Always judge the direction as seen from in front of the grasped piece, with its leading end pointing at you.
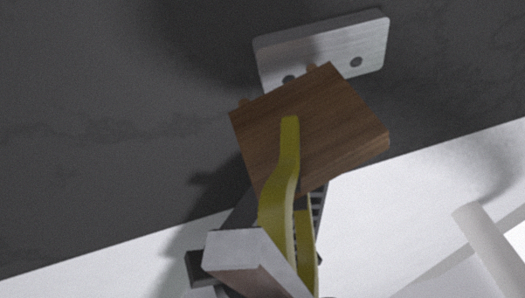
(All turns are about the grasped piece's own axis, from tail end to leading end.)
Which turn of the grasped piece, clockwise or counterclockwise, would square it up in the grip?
counterclockwise
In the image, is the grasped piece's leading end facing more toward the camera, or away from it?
away
